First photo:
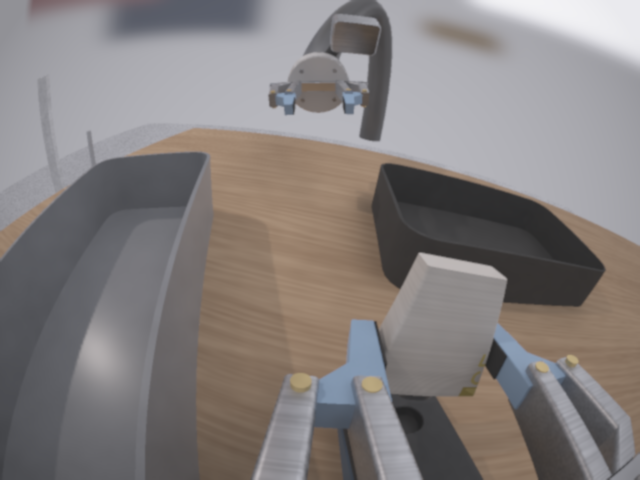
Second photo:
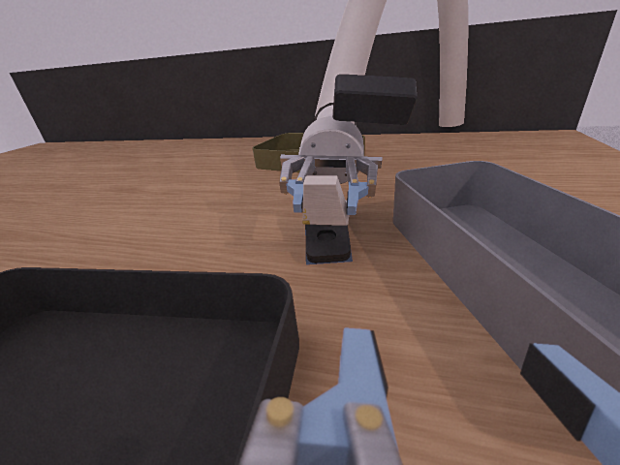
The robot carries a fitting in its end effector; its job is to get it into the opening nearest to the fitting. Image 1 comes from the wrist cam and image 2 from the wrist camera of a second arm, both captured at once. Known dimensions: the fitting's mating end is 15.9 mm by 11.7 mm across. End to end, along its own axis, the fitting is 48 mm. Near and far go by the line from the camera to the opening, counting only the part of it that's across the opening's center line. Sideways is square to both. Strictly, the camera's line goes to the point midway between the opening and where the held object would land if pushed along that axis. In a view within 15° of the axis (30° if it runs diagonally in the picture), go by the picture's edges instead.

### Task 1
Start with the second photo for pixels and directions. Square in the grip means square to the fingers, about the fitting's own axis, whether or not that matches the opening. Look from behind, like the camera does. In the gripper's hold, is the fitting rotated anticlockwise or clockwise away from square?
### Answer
It's rotated clockwise by 4 degrees.

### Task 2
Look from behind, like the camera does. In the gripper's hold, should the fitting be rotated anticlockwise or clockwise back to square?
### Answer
It should be rotated anticlockwise by 4 degrees.

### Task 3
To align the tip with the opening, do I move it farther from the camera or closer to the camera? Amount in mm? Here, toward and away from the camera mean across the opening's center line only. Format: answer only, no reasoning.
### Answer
0 mm

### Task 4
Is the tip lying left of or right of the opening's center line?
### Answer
Right

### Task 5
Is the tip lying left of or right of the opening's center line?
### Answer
Right

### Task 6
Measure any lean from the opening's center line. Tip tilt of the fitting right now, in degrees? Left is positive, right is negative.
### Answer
-4°

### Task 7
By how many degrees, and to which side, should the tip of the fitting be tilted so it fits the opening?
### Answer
4° to the left

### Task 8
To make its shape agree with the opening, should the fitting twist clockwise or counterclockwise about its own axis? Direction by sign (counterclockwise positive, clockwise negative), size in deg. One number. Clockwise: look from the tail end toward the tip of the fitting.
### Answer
+12

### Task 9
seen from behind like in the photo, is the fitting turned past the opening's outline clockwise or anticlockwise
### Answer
clockwise
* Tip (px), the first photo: [413, 389]
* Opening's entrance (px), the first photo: [401, 419]
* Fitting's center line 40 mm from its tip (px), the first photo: [455, 291]
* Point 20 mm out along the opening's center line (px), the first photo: [417, 386]
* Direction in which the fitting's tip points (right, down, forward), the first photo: [-0.16, 0.95, 0.28]
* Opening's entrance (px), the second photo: [326, 235]
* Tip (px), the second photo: [326, 222]
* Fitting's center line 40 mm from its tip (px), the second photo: [321, 188]
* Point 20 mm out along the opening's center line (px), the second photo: [325, 220]
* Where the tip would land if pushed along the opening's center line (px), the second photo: [327, 235]
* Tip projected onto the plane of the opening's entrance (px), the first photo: [399, 419]

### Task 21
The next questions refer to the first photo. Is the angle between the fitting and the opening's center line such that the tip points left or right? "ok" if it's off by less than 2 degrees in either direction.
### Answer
Left
